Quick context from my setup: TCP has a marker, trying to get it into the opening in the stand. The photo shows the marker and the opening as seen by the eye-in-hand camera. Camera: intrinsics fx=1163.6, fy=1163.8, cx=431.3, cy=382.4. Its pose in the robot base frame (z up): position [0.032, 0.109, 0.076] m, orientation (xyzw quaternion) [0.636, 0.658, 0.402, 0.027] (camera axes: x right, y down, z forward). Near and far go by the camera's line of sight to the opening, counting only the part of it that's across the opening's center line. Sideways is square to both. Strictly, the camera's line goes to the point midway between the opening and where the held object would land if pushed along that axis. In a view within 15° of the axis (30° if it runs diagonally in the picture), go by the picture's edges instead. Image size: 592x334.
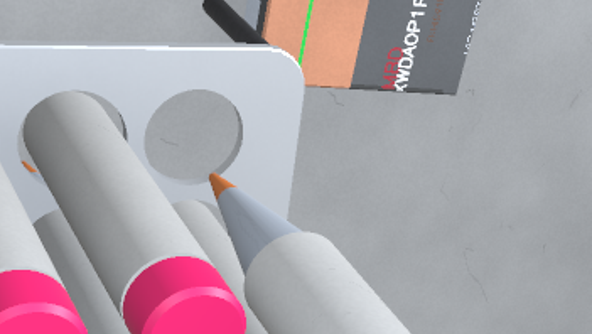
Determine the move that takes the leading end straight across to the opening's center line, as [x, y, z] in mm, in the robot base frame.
[5.7, 7.1, 0.0]
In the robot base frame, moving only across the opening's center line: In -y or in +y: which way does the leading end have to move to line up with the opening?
+y
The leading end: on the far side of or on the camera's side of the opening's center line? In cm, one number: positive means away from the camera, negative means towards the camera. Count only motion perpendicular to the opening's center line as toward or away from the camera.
-0.9
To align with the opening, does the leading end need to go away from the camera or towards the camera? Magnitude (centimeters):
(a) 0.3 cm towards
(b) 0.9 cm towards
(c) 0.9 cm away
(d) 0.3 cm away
c
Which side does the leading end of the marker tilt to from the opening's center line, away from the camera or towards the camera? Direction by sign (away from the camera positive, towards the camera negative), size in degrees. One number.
0
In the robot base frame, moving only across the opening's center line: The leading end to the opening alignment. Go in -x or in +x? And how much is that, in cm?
+x, 0.6 cm
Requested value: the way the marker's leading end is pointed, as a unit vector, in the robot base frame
[0.00, 0.00, -1.00]
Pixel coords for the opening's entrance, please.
(194, 138)
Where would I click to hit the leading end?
(213, 177)
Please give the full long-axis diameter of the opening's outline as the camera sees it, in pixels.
103 px
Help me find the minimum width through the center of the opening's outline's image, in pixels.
91 px
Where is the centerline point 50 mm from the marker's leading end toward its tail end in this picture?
(324, 318)
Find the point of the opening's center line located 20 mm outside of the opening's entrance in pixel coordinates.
(229, 181)
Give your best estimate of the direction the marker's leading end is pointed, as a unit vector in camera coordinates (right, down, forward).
[-0.48, -0.56, 0.68]
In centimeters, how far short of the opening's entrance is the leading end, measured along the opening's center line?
2.9 cm
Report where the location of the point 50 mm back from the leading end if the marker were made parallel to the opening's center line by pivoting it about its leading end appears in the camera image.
(324, 319)
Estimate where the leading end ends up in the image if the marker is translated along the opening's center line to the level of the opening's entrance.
(162, 113)
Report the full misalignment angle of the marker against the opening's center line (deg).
0 degrees
